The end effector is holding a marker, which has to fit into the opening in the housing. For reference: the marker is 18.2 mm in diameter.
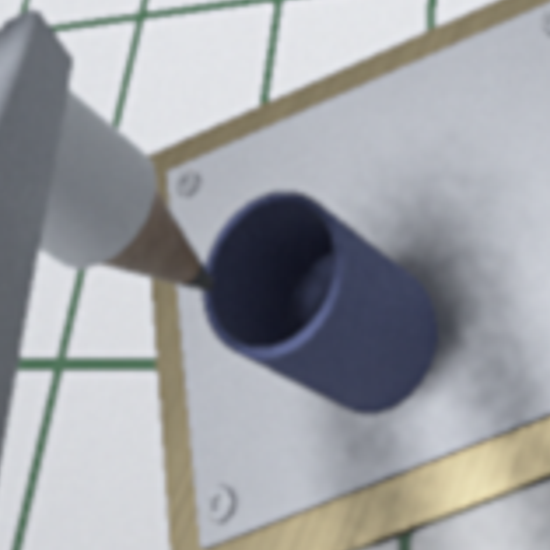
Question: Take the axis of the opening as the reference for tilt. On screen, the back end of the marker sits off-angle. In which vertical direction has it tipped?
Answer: Up
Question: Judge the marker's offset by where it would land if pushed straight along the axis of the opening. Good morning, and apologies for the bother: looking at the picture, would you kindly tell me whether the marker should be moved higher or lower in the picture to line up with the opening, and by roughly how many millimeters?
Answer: Higher, by 6.8 mm
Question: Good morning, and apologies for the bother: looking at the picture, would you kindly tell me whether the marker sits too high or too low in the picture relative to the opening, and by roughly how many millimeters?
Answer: Too low, by 6.8 mm
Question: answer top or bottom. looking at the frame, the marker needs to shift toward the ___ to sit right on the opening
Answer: top
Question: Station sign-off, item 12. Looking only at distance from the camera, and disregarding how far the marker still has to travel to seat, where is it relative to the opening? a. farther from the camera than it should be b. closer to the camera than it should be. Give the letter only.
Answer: a
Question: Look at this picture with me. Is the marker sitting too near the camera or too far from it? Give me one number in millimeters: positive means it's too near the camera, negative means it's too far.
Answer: -2.5 mm
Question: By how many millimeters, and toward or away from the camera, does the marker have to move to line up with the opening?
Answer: 2.5 mm toward the camera.
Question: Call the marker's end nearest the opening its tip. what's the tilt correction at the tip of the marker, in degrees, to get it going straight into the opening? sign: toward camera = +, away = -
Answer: -4°
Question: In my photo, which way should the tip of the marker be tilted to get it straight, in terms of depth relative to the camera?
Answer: Away from the camera
